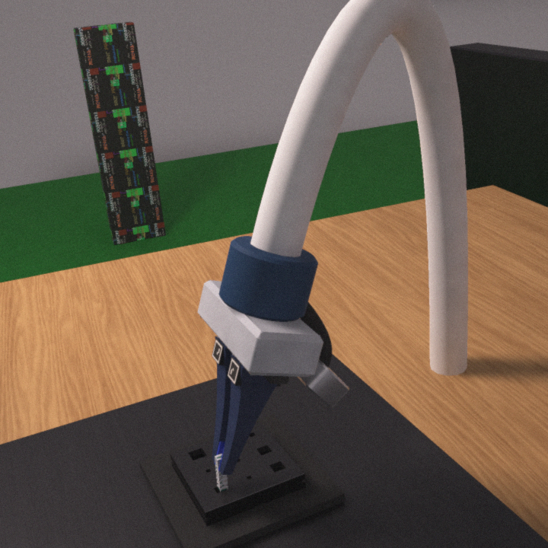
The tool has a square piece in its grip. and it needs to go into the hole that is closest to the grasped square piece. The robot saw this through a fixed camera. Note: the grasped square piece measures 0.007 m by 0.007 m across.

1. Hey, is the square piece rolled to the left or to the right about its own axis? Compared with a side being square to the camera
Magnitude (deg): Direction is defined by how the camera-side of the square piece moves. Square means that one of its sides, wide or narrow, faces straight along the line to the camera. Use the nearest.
Can't tell exactly from this view: probably between 1° right and 44° right. A closer look or another angle would help.

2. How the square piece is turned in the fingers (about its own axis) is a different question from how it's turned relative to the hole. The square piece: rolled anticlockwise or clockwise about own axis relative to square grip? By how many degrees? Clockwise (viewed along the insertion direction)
Can't tell exactly from this view: probably between 31° clockwise and 13° anticlockwise. I'd look again from closer, or from another side.

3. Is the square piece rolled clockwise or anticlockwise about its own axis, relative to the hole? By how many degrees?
Hard to tell from this view: probably between 21° clockwise and 23° anticlockwise. I'd look again from closer, or from another side.

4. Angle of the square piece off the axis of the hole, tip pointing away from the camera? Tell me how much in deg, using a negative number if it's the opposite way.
-2
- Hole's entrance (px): [219, 488]
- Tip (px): [222, 488]
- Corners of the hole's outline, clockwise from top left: [213, 487], [222, 484], [225, 489], [217, 493]
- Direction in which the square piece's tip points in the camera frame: [0.05, 0.93, 0.36]
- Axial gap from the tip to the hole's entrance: 0.4 mm
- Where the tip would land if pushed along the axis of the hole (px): [222, 488]
